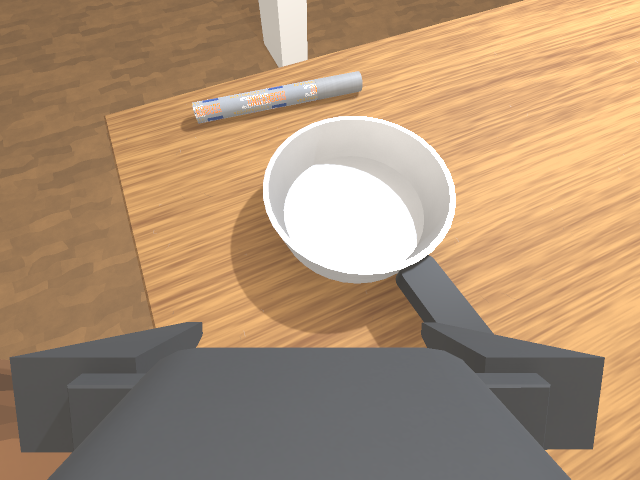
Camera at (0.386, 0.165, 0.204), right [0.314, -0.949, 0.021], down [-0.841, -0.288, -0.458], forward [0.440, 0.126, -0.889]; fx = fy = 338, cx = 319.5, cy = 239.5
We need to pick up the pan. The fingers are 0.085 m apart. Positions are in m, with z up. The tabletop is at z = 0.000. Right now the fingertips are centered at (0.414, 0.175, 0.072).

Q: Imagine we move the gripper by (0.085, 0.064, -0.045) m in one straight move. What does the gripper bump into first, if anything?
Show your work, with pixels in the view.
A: Path of the gripper's tip: (312, 328) to (260, 186)
Height above the table: 0.072 m to 0.027 m
Nothing is in the way.
Answer: Nothing

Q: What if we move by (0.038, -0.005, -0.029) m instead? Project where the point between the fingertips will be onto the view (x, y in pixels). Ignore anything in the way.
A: (345, 273)

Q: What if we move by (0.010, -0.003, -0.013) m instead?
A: (326, 316)

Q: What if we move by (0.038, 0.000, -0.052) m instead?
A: (334, 284)

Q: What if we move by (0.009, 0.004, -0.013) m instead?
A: (310, 312)
